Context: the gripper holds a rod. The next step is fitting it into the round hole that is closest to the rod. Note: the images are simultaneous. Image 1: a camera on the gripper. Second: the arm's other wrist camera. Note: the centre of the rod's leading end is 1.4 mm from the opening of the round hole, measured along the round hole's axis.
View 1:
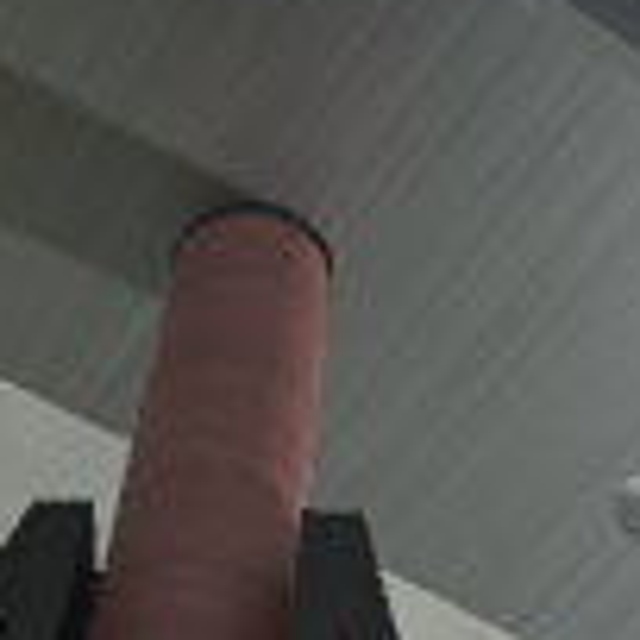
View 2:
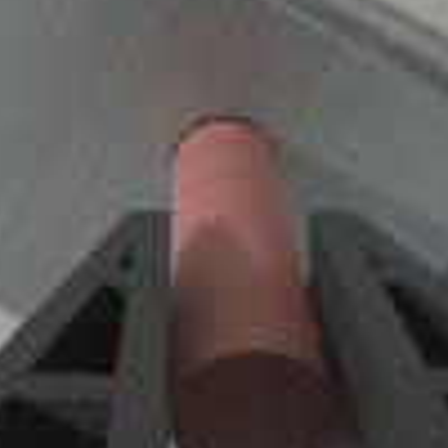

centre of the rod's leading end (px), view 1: (250, 281)
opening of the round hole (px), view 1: (252, 272)
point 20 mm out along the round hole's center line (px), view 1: (228, 409)
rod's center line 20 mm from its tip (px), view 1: (226, 421)
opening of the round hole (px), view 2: (224, 167)
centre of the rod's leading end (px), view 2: (224, 170)
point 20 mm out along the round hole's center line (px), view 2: (230, 224)
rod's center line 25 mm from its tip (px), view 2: (232, 245)
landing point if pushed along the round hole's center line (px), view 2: (224, 166)
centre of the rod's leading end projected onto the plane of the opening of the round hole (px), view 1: (252, 273)
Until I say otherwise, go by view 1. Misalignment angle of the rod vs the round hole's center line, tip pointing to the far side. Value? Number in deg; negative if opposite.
0
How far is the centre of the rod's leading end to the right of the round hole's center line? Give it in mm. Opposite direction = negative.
0
